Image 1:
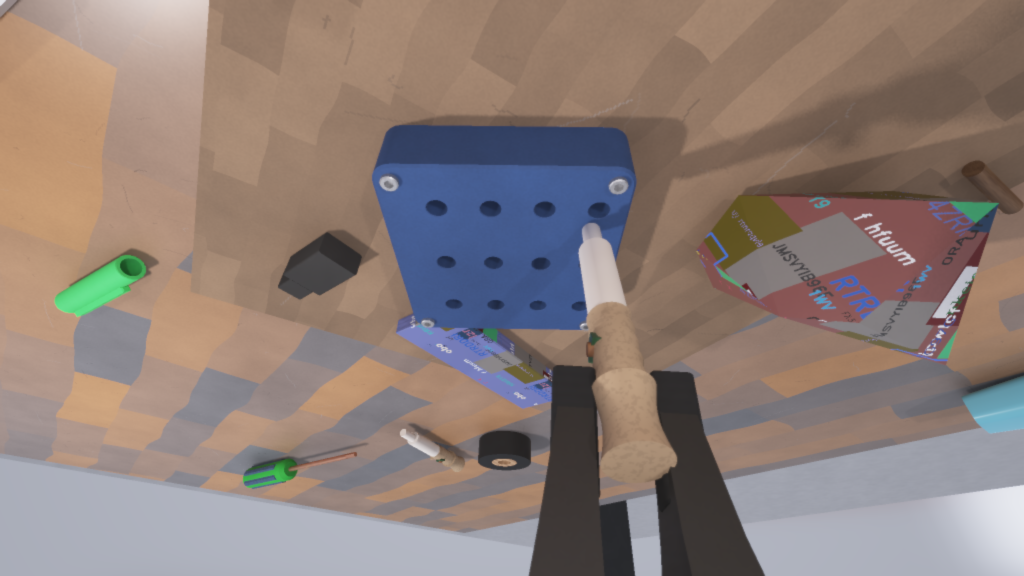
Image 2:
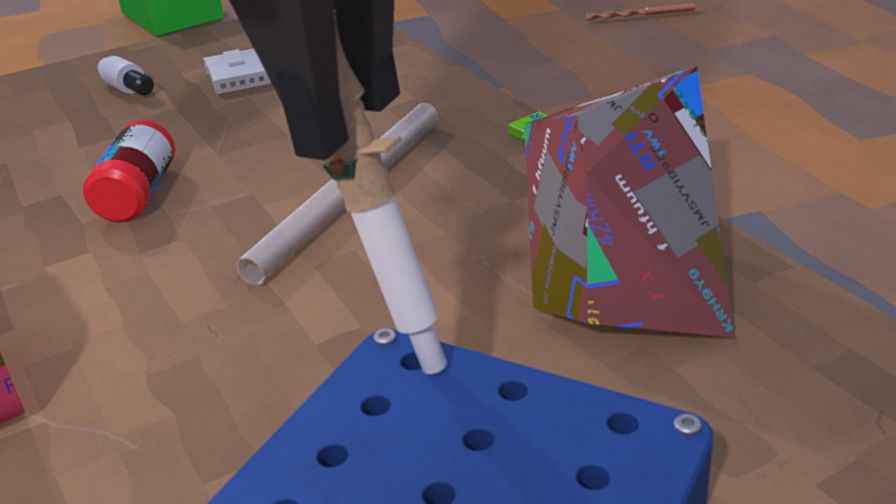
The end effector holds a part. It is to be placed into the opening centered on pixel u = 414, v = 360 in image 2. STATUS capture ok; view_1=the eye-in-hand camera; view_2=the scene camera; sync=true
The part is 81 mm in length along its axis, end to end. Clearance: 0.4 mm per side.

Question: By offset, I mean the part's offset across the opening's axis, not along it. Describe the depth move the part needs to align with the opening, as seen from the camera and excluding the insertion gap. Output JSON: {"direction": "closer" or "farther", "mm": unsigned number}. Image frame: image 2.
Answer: {"direction": "farther", "mm": 5}
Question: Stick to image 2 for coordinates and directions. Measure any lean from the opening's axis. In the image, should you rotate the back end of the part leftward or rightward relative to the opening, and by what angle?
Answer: Rightward, 12.8°
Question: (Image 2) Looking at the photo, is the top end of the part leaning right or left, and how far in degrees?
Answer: Left, 12.8°
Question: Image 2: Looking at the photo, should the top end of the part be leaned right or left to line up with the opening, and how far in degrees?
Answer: Right, 12.8°
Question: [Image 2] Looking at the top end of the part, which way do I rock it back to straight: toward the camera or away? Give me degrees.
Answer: Toward the camera, 8.2°
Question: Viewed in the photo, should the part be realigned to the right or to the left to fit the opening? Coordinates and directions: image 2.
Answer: Left
